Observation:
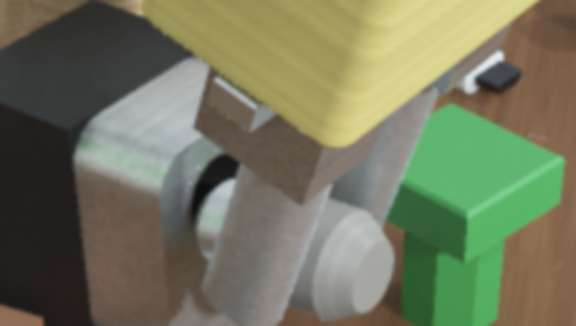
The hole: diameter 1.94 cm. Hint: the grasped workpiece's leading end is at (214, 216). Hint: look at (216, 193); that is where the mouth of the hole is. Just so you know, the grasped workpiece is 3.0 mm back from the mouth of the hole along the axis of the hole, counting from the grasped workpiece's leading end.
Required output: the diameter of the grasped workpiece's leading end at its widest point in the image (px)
58
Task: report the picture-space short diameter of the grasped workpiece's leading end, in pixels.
32
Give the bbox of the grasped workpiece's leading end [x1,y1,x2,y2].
[195, 188, 231, 243]
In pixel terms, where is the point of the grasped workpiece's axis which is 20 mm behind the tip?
(288, 244)
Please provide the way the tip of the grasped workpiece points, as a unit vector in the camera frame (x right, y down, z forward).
[-0.88, -0.35, 0.34]
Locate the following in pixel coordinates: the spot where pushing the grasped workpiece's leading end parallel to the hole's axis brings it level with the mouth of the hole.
(203, 211)
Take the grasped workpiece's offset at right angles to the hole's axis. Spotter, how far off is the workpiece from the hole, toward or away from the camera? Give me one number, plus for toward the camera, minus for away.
+2.5 mm
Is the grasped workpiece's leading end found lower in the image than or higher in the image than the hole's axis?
lower
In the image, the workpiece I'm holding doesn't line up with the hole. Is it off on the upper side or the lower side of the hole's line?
lower
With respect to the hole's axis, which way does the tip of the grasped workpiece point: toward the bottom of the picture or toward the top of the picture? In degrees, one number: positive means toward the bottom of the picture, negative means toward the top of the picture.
+1
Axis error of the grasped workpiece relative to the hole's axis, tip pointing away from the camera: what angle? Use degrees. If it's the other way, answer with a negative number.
+1
